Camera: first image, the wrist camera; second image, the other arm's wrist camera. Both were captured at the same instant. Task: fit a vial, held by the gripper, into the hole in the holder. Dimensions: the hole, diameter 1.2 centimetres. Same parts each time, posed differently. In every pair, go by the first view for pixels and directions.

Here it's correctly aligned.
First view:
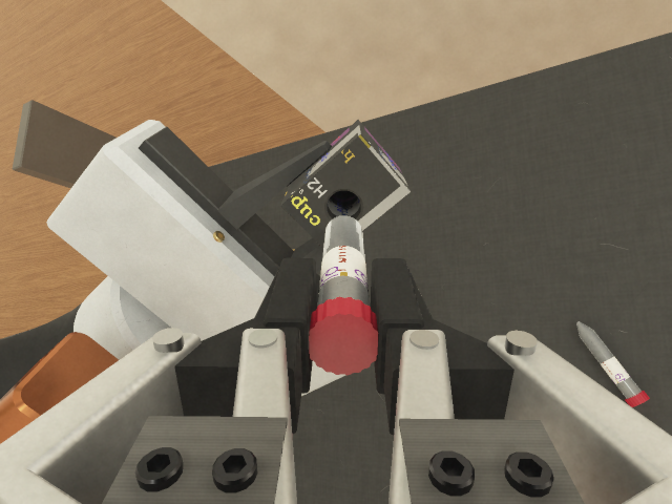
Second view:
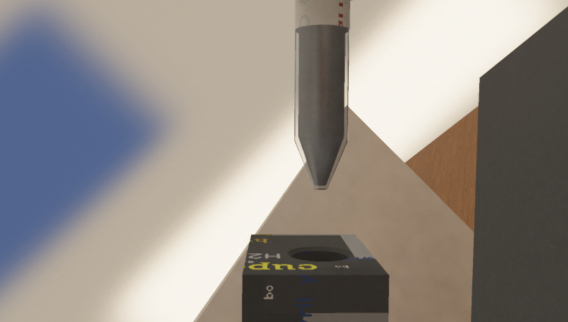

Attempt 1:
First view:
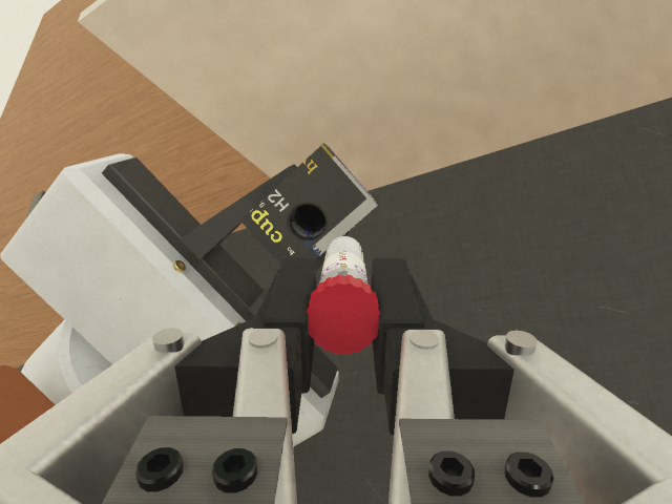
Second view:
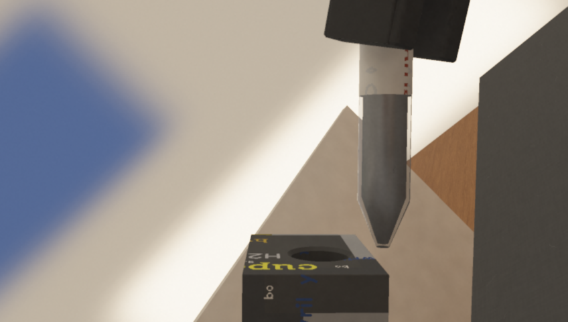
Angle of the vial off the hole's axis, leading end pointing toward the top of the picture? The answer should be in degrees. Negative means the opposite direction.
0
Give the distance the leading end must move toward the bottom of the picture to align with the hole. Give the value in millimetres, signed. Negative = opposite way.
-7.9
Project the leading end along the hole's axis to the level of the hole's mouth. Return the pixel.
[344, 247]
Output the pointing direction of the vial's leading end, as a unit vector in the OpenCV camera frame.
[0.02, -0.21, 0.98]
